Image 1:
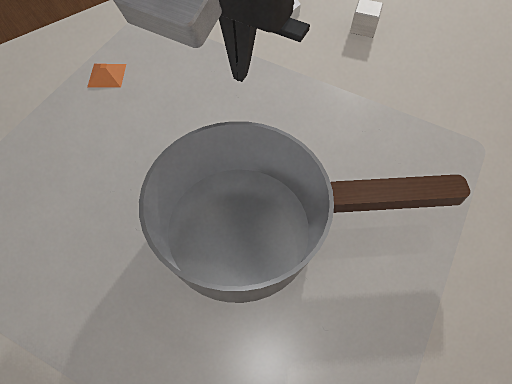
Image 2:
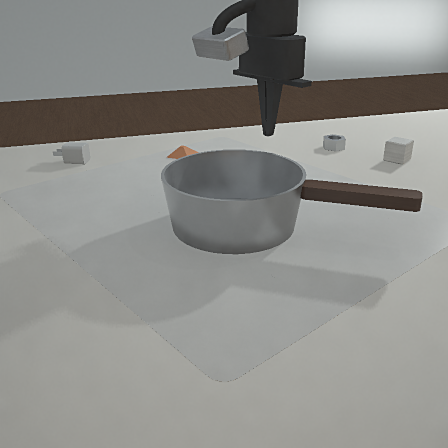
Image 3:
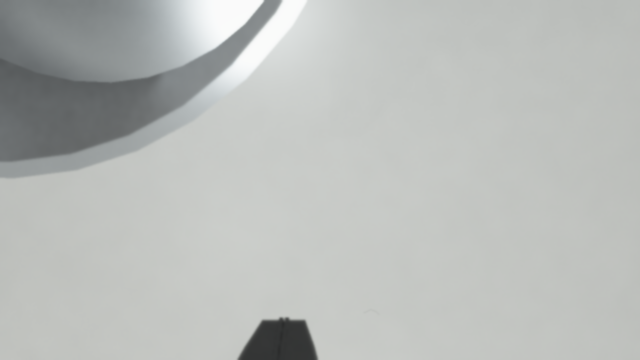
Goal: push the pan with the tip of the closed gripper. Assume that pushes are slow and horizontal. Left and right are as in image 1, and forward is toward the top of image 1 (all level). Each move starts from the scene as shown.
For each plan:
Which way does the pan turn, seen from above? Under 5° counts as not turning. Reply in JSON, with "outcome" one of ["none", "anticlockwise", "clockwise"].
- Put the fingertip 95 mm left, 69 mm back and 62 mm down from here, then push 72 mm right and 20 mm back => {"outcome": "clockwise"}
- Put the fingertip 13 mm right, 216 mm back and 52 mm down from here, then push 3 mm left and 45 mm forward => {"outcome": "none"}
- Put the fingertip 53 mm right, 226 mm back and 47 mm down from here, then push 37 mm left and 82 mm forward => {"outcome": "none"}
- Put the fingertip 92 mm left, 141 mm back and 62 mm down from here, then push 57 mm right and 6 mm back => {"outcome": "anticlockwise"}
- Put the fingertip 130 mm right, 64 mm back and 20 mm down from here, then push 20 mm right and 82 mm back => {"outcome": "clockwise"}
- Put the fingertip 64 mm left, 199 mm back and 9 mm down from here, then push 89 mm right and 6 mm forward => {"outcome": "anticlockwise"}
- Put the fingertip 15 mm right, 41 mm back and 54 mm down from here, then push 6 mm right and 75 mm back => {"outcome": "clockwise"}
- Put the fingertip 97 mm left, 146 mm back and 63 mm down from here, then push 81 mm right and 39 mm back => {"outcome": "anticlockwise"}
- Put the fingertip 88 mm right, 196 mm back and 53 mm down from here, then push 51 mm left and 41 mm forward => {"outcome": "none"}
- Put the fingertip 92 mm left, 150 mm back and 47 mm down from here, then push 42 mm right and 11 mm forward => {"outcome": "none"}
